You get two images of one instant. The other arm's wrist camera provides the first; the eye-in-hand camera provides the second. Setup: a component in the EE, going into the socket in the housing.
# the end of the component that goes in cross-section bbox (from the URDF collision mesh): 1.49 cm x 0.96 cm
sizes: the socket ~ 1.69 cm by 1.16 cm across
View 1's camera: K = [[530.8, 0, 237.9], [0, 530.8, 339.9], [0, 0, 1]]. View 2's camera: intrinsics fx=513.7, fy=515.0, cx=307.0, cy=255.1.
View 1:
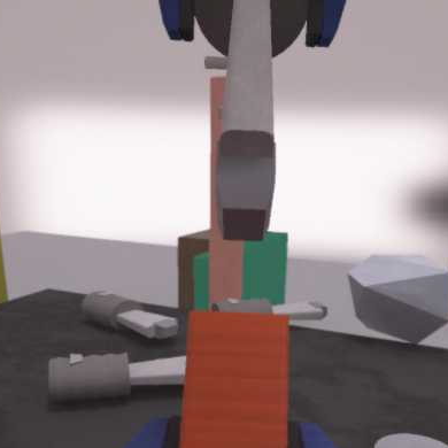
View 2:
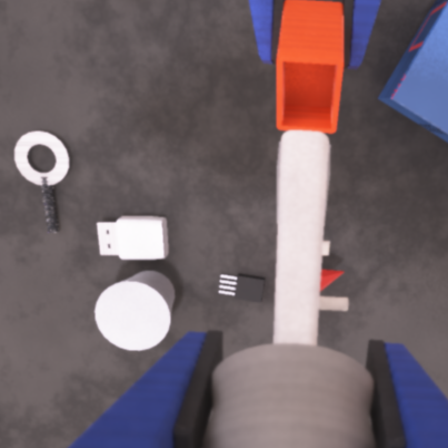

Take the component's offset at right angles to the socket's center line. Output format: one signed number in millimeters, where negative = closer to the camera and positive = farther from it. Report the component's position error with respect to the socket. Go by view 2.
0.8
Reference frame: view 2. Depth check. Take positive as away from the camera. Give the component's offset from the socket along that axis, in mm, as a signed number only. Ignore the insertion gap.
+0.8
